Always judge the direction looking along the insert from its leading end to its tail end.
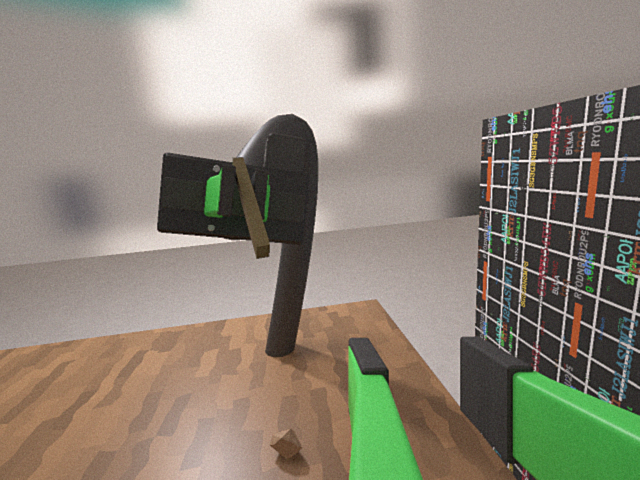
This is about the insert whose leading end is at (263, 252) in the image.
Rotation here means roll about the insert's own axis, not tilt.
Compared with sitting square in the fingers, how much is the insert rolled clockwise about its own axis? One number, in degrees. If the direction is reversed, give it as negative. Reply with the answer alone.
-8
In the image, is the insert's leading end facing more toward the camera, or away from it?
toward
